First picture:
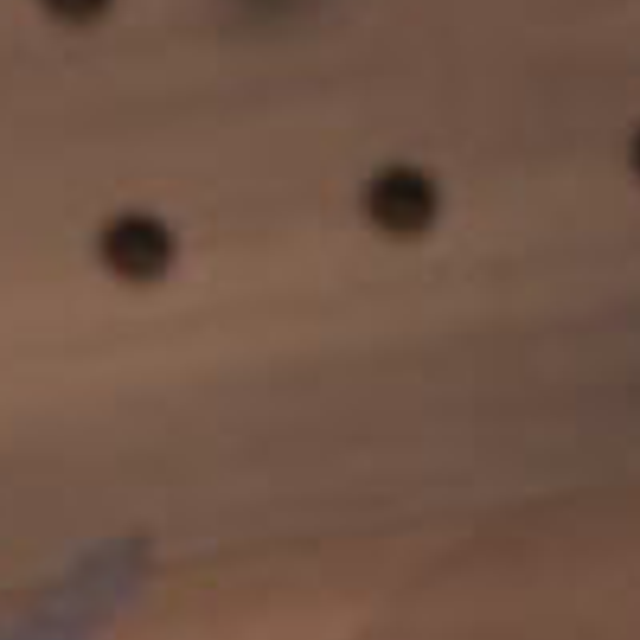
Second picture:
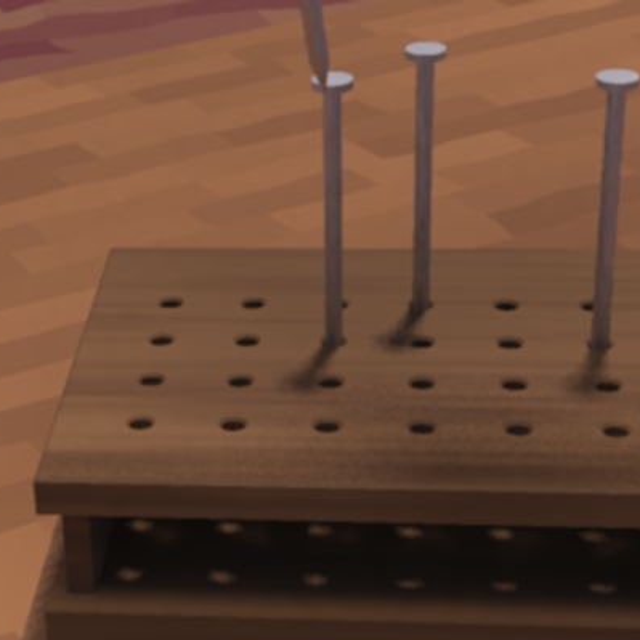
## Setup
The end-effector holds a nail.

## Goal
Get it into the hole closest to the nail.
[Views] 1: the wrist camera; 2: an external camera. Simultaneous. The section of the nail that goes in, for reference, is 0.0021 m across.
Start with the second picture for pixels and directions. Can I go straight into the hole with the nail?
No. Tilt the nail's rear end 9 degrees to the right, pivoting on its tip. Then guide it straight in.
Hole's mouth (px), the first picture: (400, 204)
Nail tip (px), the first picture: (148, 536)
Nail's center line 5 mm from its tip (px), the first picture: (80, 598)
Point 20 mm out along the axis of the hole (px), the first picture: (281, 357)
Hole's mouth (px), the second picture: (327, 425)
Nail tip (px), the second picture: (324, 91)
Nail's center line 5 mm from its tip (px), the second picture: (316, 42)
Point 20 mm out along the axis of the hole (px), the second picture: (325, 254)
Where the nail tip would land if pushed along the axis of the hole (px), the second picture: (326, 426)
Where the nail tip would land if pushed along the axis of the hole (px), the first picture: (400, 210)
